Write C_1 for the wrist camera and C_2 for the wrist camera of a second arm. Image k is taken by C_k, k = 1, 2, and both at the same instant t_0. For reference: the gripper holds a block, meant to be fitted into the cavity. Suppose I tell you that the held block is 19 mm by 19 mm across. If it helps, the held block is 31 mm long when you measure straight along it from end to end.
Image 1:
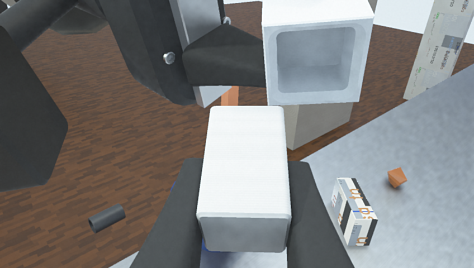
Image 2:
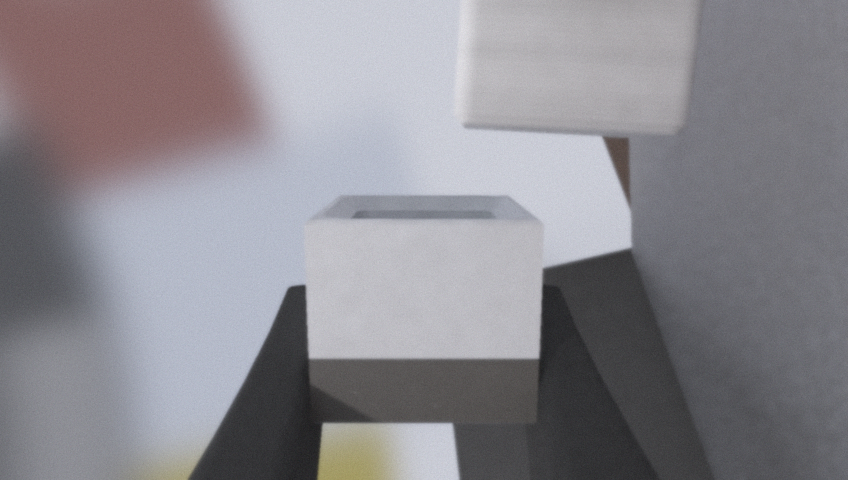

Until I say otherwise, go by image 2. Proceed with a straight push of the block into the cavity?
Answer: Not yet. Swing the block's rear end 3° left, pivoting on its tip. Twist it 5° counterclockwise, as seen from its rear end. Shift the block 14.3 mm left and 17.4 mm to the far side. Then slide it straight in.
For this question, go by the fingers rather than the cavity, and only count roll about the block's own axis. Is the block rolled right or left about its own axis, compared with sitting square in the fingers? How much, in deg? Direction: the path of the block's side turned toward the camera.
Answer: 2° right
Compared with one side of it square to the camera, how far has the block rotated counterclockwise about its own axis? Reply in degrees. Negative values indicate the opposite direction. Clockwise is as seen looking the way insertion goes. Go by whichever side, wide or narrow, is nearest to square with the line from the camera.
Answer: 7
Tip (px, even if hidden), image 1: (247, 128)
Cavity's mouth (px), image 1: (314, 67)
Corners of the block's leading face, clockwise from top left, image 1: (213, 106), (281, 106), (277, 148), (218, 148)
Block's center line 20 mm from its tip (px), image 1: (245, 190)
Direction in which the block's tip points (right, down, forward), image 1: [0.04, -0.75, 0.66]
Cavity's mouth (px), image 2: (423, 205)
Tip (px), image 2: (555, 131)
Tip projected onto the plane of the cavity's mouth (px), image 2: (551, 229)
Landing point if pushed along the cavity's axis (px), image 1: (249, 106)
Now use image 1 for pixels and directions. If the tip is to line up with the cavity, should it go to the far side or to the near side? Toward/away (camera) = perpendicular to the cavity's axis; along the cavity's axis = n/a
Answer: Near side
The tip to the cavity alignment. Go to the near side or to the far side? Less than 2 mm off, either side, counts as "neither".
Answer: Near side
